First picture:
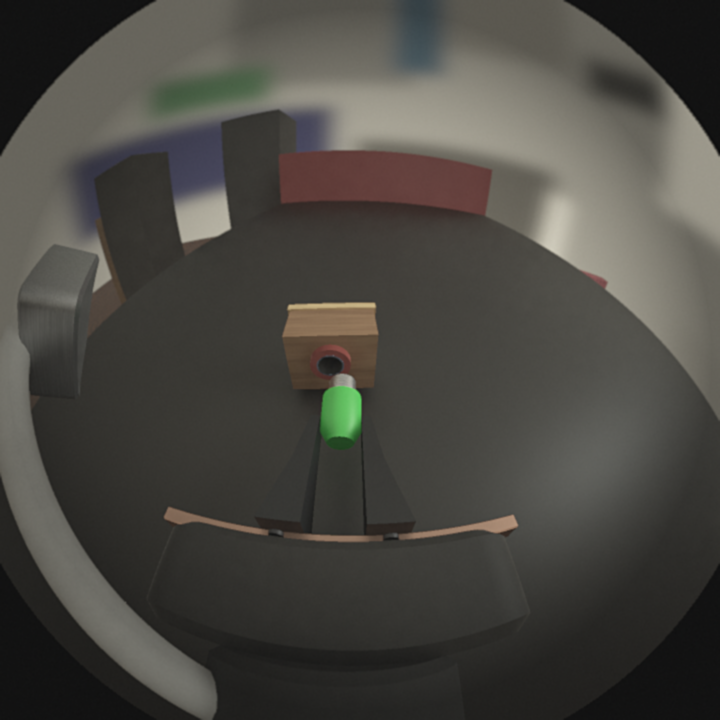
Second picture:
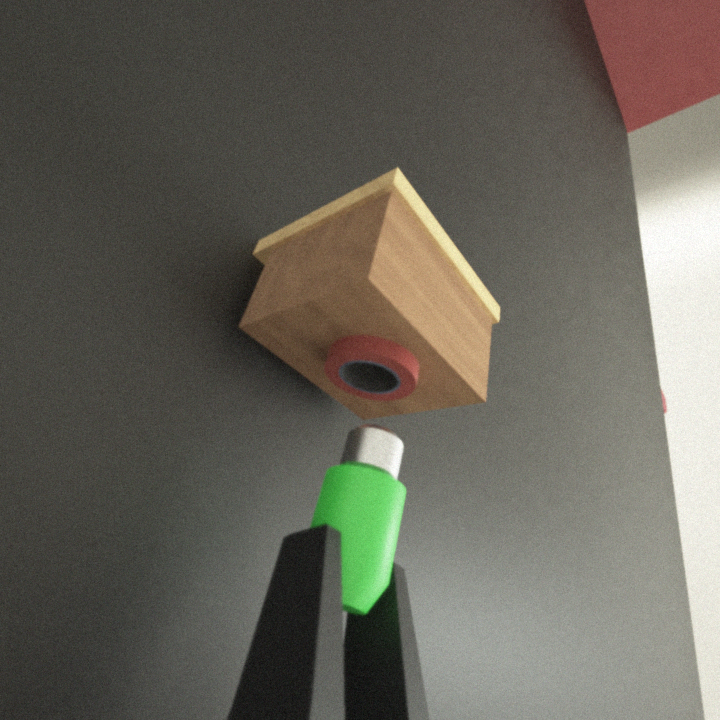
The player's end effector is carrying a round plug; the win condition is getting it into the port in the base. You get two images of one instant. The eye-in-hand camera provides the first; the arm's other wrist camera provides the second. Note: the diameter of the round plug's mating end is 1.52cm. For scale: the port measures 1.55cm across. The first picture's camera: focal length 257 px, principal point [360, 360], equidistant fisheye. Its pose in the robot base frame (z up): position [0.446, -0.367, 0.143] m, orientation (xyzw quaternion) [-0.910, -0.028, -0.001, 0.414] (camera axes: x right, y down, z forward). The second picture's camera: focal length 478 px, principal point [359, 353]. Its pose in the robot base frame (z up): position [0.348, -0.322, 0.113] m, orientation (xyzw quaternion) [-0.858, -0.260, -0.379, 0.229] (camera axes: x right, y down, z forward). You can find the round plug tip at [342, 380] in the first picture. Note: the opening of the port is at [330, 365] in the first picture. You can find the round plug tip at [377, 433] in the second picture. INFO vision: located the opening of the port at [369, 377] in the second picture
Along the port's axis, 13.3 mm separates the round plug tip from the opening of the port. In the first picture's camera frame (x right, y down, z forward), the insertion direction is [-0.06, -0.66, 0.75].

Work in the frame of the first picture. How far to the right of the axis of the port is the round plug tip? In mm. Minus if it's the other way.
7.7

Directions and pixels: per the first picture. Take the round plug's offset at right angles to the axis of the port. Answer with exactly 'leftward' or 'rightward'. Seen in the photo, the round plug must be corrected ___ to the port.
leftward

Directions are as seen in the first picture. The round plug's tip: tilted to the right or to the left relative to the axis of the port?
Right

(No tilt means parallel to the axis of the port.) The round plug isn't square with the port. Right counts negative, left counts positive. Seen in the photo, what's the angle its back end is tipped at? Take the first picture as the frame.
3°
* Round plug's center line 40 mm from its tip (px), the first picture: [340, 439]
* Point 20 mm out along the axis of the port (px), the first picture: [329, 389]
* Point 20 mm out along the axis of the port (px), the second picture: [354, 444]
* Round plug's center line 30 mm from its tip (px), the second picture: [349, 547]
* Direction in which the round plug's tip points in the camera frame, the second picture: [0.24, -0.80, 0.55]
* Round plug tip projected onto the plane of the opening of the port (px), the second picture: [386, 391]
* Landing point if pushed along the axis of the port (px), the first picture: [342, 365]

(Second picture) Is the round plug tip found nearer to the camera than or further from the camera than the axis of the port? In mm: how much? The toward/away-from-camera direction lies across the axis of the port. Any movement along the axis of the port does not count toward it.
Further, 5.6 mm

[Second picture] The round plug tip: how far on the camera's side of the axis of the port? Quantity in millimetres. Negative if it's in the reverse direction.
-5.6
